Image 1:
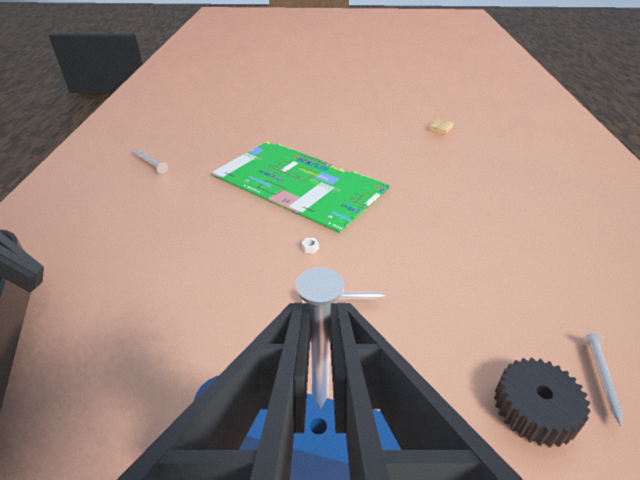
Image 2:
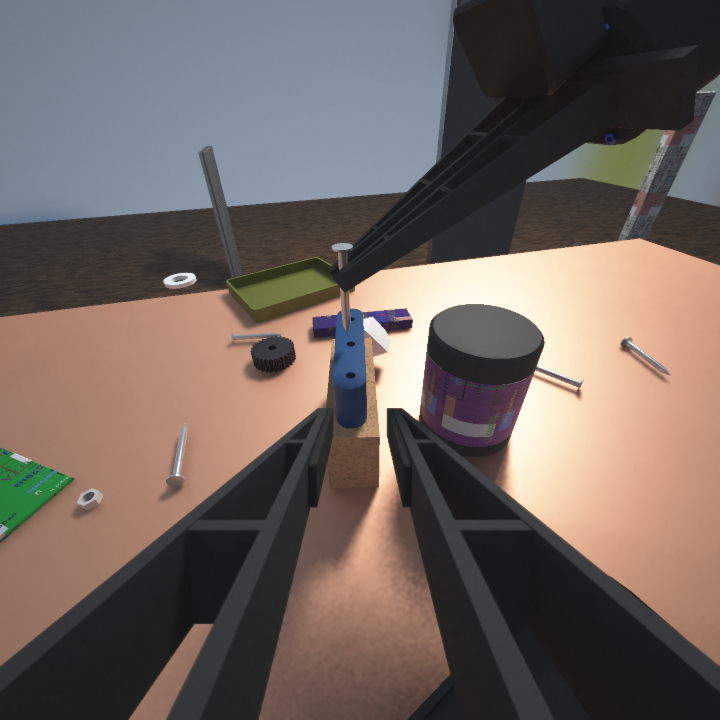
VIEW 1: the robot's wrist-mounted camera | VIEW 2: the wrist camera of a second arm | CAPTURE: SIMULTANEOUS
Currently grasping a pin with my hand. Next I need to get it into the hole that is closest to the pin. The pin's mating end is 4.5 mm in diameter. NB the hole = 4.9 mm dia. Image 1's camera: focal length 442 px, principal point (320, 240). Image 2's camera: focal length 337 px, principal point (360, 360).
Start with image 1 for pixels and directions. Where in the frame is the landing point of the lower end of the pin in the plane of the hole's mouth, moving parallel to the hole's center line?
(319, 420)
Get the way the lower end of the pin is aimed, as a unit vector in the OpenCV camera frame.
[0.00, 0.77, 0.64]
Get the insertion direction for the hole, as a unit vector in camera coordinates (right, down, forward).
[0.00, 0.77, 0.64]
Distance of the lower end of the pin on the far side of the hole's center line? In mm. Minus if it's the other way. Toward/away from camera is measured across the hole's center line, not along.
1.7
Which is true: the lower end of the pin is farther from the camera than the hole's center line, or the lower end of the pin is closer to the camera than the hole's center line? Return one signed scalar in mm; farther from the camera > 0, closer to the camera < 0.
1.7
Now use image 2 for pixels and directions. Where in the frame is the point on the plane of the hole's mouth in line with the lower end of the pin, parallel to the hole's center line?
(347, 344)
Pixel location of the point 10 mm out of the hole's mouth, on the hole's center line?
(350, 328)
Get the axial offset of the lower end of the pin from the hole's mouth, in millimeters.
7.0
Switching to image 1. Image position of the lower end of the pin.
(319, 407)
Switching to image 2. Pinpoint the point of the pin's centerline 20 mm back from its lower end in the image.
(345, 300)
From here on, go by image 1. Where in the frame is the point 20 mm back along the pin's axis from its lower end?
(319, 363)
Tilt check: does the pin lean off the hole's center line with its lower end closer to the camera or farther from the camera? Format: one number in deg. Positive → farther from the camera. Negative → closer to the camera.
0
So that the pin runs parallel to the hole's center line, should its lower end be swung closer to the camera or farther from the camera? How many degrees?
0°
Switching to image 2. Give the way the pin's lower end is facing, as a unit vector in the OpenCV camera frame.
[0.03, 0.80, 0.60]
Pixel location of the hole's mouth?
(350, 344)
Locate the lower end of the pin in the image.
(347, 333)
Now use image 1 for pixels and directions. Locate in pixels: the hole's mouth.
(318, 426)
